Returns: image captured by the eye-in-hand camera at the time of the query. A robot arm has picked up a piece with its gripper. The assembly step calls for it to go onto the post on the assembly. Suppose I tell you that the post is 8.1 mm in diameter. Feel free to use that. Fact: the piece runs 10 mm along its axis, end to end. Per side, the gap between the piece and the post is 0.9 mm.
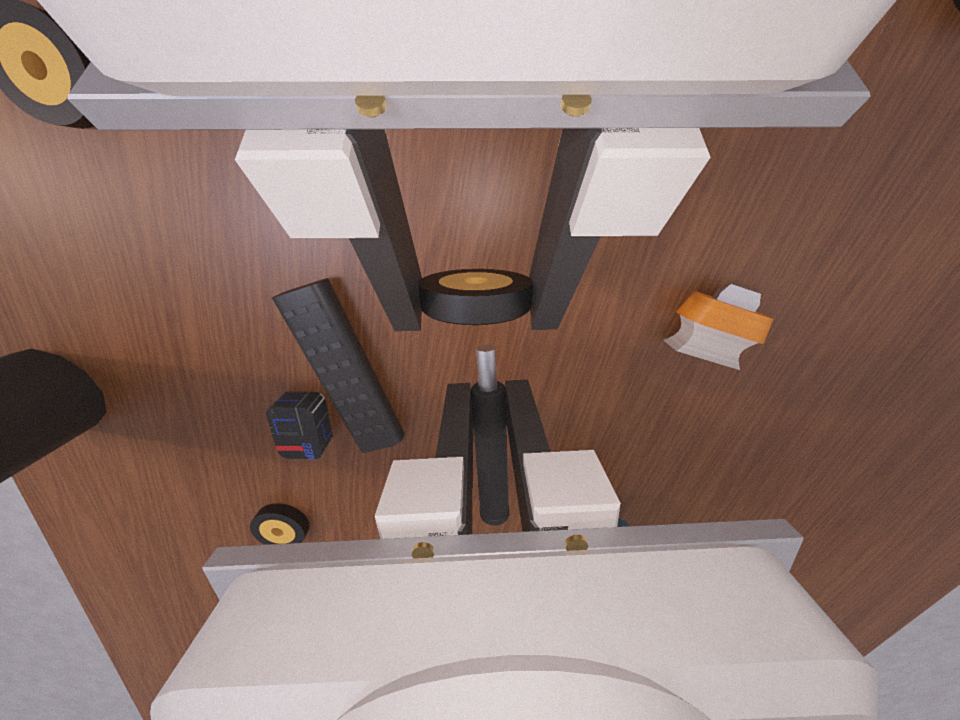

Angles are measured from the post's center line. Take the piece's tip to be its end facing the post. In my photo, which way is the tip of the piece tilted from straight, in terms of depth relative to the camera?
Away from the camera
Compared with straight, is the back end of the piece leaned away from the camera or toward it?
Toward the camera
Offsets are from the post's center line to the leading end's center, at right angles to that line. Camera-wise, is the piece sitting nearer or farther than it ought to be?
nearer
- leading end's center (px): (475, 306)
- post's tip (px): (485, 347)
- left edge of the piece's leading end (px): (421, 307)
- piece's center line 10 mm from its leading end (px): (475, 281)
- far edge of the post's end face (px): (485, 344)
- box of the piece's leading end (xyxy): [420, 291, 530, 326]
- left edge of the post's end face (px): (476, 348)
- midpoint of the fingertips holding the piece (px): (475, 307)
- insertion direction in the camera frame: [0.06, 0.91, 0.42]
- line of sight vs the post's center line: 67 degrees
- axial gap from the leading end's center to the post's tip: 0.0186 m
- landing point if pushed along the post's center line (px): (478, 350)
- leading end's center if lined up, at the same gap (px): (483, 304)
